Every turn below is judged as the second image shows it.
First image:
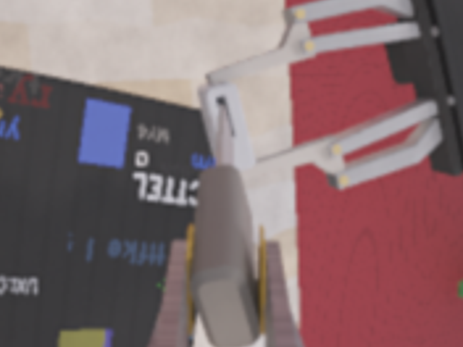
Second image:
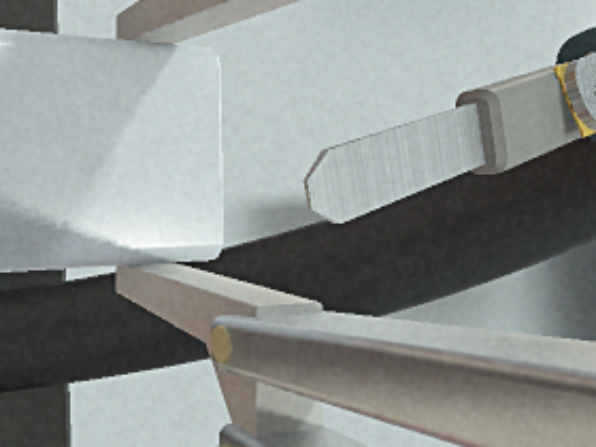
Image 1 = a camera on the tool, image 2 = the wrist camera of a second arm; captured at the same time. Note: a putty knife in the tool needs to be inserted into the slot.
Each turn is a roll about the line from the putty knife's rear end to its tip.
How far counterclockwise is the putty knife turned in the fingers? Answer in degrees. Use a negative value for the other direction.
-14.4

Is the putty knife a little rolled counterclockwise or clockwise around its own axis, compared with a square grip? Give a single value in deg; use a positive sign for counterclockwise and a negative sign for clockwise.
-14.4
